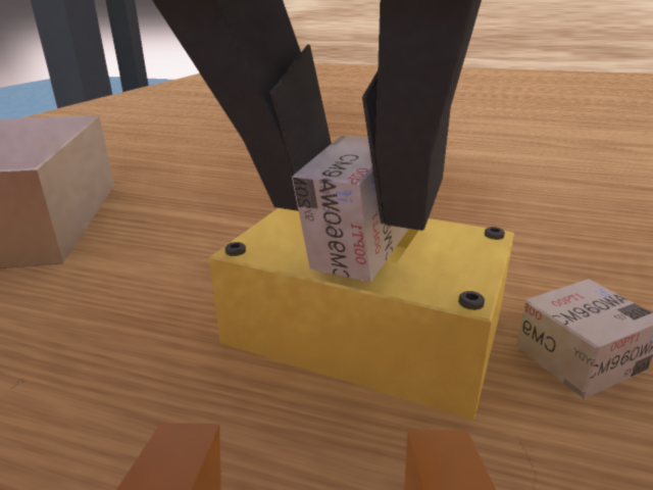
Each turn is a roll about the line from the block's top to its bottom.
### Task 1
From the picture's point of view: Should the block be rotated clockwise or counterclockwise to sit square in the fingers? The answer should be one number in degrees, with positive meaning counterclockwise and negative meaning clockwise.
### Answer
5
